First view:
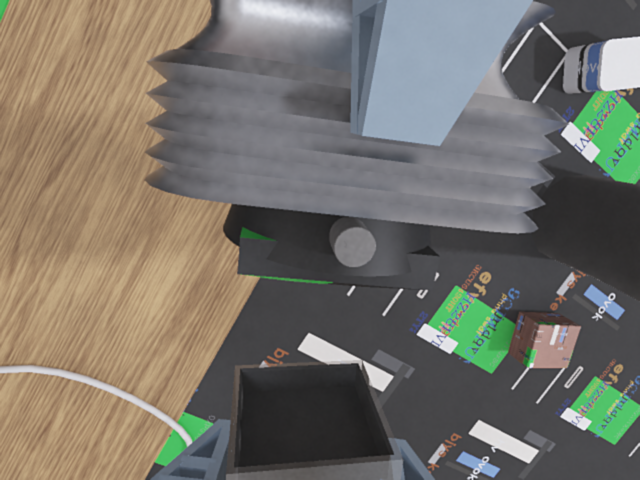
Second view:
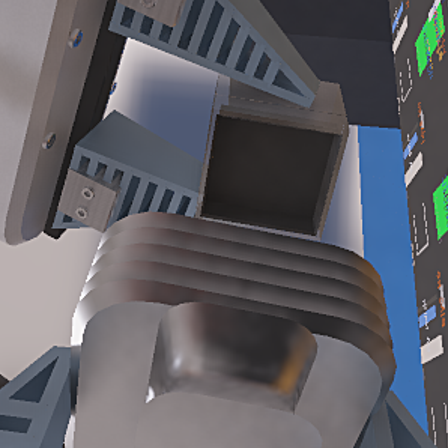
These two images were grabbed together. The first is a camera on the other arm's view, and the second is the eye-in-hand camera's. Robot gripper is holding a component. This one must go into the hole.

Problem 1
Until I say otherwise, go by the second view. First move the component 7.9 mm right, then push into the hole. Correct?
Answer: No. Tilt the component's back end 5° toward the camera, pivoting on its tip. Then make that move, and push it straight in.
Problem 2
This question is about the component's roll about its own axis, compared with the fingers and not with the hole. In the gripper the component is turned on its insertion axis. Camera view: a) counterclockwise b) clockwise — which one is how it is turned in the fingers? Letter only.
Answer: b
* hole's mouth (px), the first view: (307, 405)
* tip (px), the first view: (322, 270)
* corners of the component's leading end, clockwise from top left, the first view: (288, 256), (348, 261), (361, 286), (291, 281)
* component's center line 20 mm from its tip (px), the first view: (338, 167)
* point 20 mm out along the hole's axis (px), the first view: (310, 331)
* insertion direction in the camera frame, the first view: [-0.04, 0.95, 0.30]
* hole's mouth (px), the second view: (268, 177)
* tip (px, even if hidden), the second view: (229, 272)
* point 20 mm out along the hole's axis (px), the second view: (267, 224)
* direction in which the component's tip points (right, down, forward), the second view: [0.10, -0.50, 0.86]
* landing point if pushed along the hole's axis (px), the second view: (238, 175)
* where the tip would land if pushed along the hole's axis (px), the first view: (314, 429)
